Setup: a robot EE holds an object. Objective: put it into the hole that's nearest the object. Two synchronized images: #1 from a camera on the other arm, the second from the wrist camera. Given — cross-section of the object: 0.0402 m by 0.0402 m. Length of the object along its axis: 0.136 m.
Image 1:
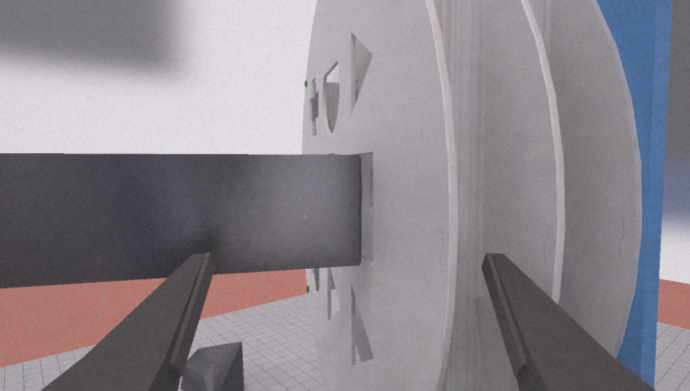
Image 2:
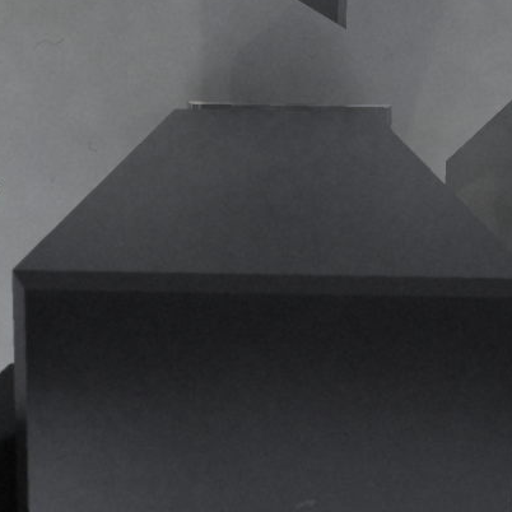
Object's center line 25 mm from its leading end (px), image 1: (287,207)

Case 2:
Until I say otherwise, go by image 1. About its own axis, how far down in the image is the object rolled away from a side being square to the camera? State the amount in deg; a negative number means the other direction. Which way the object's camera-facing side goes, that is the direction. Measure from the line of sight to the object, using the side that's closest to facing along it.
6
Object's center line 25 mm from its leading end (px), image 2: (272,232)

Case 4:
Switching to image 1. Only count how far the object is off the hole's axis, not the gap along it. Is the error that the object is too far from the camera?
No

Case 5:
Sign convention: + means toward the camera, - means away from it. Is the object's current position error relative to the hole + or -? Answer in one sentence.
The error is +.
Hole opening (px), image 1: (357,204)
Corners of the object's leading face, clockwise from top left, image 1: (338,159), (361,158), (361,261), (338,242)

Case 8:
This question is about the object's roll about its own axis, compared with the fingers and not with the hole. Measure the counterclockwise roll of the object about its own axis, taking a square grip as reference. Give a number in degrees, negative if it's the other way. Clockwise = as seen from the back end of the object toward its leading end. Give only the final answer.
0
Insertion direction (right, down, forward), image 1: [0.97, -0.02, 0.24]
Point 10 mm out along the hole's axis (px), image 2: (288,212)
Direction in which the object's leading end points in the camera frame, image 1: [0.97, -0.02, 0.24]
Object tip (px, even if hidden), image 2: (272,206)
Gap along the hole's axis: 0.47 cm
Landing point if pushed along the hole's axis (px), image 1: (359,205)
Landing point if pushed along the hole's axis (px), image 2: (273,202)
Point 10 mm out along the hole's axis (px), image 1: (334,204)
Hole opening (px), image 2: (288,203)
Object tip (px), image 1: (348,205)
